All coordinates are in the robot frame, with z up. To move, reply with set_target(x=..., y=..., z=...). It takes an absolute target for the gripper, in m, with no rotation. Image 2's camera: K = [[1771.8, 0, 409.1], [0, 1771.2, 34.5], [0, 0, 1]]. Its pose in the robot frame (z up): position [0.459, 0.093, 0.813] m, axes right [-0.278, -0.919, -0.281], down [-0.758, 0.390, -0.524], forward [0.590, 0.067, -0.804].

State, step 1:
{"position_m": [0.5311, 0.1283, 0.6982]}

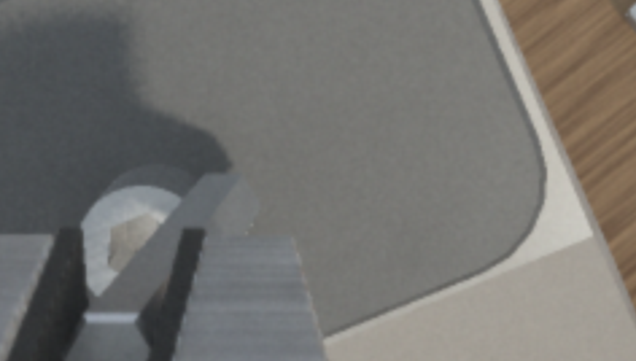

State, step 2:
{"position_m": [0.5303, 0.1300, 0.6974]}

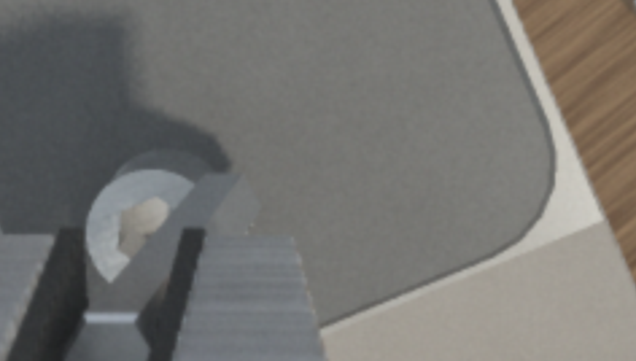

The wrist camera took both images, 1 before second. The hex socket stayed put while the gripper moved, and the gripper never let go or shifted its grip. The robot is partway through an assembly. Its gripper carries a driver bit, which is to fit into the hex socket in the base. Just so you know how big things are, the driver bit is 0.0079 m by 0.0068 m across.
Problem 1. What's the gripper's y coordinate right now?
0.1300
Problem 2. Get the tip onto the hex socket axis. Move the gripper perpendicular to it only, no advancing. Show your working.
Now at [0.5303, 0.1300, 0.6974]
Move by [-0.0002, 0.0087, -0.0002]
x: 0.5303 - 0.0002 = 0.5301
y: 0.1300 + 0.0087 = 0.1387
z: 0.6974 - 0.0002 = 0.6972
=> set_target(x=0.5301, y=0.1387, z=0.6972)
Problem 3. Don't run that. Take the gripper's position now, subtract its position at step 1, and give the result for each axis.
[-0.0008, 0.0017, -0.0008]
